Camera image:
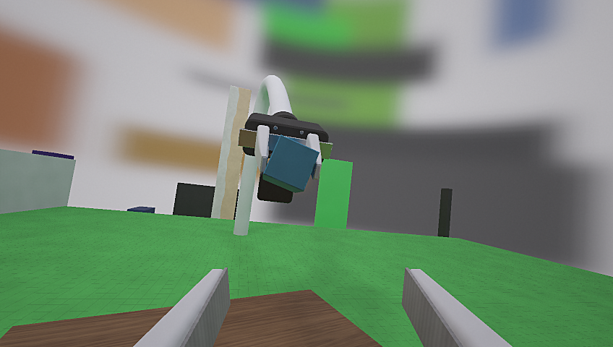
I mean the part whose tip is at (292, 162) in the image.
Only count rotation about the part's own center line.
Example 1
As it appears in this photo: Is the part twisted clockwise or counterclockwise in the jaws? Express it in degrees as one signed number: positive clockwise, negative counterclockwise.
16
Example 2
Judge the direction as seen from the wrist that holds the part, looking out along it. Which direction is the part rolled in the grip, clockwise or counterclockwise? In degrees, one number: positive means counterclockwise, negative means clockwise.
16
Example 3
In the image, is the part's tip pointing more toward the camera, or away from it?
Toward
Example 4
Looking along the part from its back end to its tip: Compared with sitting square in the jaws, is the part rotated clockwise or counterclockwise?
Counterclockwise
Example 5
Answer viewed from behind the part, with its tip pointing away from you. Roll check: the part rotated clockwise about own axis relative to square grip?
No
